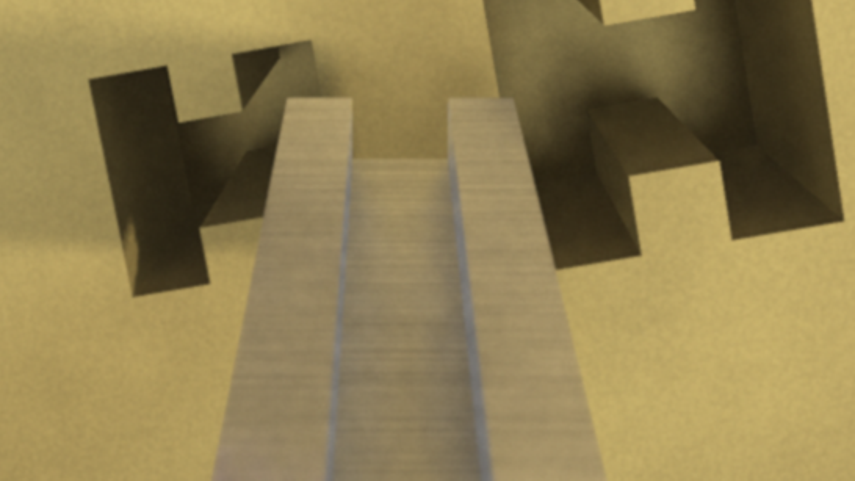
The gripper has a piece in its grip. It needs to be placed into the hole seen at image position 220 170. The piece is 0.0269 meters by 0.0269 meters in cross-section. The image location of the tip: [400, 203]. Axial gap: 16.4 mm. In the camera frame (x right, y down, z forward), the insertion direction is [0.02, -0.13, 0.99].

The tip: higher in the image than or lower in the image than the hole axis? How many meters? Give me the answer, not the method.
Lower, 0.001 m
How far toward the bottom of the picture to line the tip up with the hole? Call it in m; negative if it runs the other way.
-0.001
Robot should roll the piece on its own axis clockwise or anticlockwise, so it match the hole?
anticlockwise
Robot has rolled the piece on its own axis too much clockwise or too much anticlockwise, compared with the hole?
clockwise
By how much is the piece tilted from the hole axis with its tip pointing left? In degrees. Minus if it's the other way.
1.3
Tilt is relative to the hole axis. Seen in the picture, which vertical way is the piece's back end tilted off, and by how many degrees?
Down, 9.1°
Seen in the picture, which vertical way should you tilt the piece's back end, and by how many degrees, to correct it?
Up, 9.1°
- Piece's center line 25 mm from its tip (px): [401, 290]
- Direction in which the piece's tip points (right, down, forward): [0.00, -0.28, 0.96]
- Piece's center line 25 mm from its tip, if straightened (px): [396, 254]
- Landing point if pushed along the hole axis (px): [401, 177]
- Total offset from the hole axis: 0.024 m
